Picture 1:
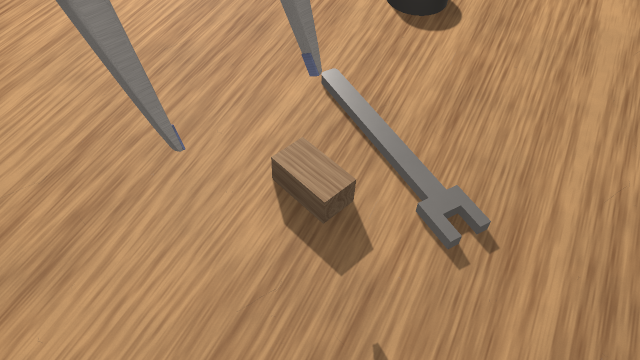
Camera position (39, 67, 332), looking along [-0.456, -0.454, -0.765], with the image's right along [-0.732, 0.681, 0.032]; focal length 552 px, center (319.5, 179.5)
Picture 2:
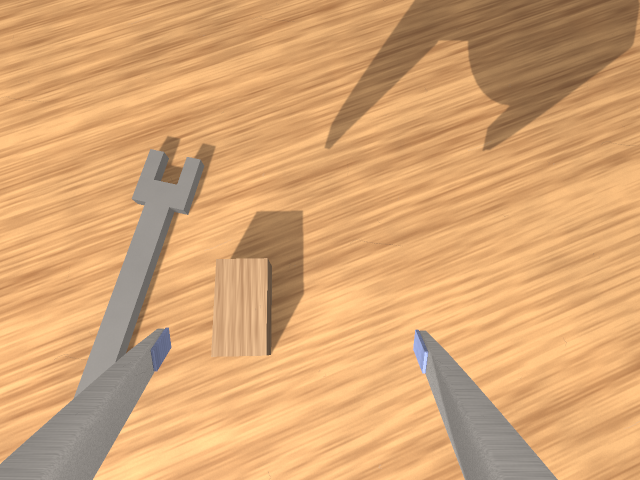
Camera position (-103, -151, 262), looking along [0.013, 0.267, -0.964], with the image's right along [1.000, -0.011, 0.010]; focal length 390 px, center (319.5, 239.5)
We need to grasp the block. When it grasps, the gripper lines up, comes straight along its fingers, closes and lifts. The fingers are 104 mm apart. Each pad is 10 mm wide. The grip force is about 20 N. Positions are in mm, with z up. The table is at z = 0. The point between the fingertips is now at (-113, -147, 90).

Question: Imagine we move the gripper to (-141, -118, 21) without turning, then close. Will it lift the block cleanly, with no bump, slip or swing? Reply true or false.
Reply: true

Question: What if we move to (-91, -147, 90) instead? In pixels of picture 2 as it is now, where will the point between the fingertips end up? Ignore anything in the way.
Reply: (342, 337)

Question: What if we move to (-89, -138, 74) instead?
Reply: (344, 319)

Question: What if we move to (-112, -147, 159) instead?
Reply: (277, 331)

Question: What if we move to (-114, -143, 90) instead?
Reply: (290, 327)

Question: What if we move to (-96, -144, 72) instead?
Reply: (330, 332)

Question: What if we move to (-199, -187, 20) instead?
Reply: (148, 415)

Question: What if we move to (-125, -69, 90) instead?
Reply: (268, 171)
